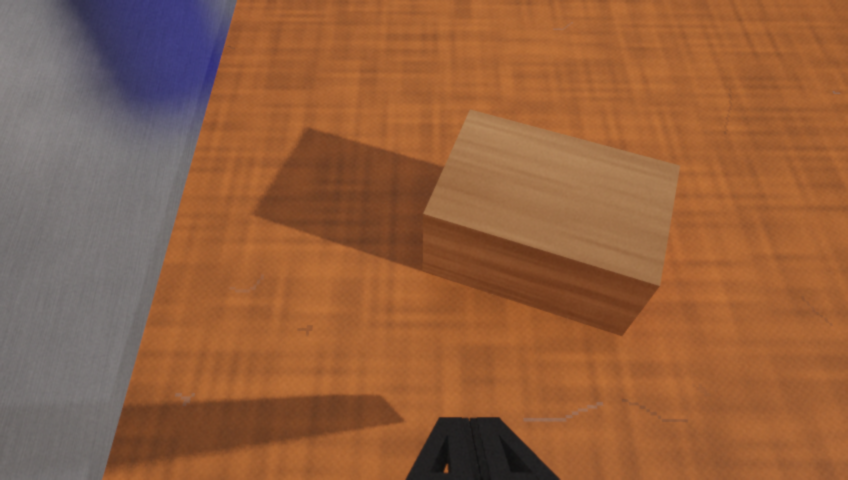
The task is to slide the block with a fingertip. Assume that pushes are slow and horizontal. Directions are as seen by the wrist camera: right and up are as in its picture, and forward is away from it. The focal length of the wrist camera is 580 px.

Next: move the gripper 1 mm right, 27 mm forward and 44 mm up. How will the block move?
It slides, and turns clockwise by about 25° (seen from above).
